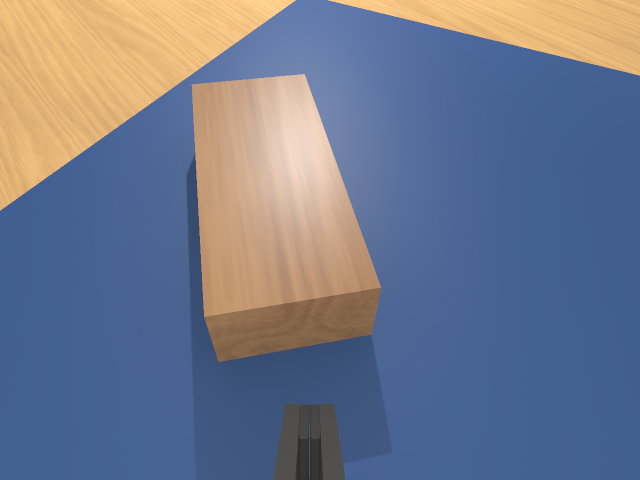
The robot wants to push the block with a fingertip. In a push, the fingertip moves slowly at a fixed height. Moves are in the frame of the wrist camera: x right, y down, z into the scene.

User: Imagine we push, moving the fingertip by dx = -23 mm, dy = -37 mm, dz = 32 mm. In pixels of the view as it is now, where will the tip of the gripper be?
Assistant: (242, 282)

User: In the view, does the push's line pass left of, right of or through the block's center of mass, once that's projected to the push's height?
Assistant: Left of it

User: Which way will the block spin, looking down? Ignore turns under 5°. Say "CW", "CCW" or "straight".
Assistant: CW

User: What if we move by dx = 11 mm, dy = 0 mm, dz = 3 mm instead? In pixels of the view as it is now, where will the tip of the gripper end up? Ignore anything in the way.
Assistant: (350, 427)
